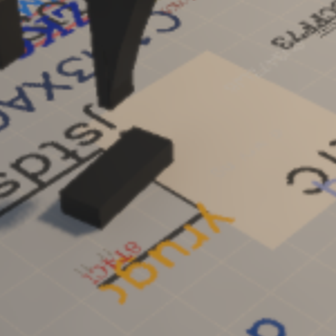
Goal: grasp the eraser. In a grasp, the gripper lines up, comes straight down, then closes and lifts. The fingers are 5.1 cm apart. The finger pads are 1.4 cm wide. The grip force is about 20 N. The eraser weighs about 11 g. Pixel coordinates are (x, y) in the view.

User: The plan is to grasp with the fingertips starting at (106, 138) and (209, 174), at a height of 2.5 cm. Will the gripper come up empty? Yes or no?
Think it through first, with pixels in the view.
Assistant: Way in: clear.
Between the pads: nothing. They close 1.3 cm short of it.
Answer: Yes
